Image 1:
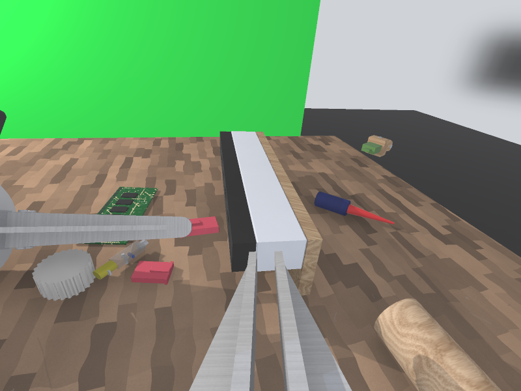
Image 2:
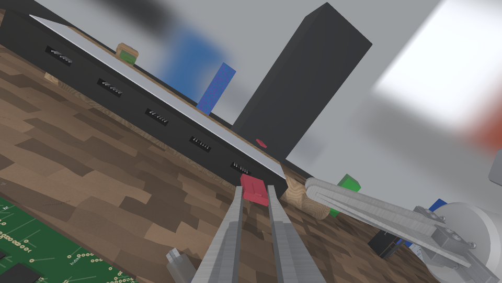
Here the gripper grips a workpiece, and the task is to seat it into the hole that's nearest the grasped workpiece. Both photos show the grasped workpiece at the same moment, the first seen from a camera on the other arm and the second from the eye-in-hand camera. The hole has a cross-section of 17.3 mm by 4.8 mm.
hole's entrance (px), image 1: (228, 217)
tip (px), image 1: (217, 224)
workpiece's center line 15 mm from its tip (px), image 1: (195, 226)
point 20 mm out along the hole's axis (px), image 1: (200, 218)
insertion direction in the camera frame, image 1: [0.98, -0.02, 0.17]
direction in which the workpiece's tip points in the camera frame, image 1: [0.96, -0.08, 0.28]
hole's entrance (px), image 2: (240, 169)
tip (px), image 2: (251, 179)
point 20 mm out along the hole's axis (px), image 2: (239, 181)
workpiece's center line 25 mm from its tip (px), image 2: (256, 198)
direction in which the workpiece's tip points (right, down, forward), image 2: [-0.12, -0.34, 0.93]
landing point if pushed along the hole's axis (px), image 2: (251, 174)
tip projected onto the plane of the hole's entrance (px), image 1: (229, 223)
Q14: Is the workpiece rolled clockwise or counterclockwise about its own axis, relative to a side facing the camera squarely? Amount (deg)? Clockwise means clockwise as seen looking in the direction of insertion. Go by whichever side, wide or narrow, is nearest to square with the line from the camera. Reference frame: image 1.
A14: clockwise, 26.4°
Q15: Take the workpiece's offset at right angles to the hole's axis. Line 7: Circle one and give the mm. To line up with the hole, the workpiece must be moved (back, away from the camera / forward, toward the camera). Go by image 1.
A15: Back, away from the camera, 8.3 mm
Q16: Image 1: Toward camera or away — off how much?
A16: 8.3 mm toward the camera.
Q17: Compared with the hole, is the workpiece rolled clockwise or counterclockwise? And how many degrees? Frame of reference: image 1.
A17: counterclockwise, 9.7°
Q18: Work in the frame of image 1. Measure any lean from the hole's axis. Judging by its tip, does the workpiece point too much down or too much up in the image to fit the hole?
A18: up
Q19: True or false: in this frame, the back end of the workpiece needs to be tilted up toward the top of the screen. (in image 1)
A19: True
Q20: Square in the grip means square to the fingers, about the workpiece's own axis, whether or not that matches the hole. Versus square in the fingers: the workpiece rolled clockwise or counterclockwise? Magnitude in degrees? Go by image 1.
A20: clockwise, 26.7°
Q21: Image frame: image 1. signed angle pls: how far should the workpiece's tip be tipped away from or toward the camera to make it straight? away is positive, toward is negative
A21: -5.6°
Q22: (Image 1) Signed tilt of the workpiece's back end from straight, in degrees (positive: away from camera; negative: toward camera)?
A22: -5.6°
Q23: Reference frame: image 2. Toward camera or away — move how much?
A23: 4.2 mm toward the camera.
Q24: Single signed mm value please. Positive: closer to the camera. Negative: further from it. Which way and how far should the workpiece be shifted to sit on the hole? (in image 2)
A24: 4.2
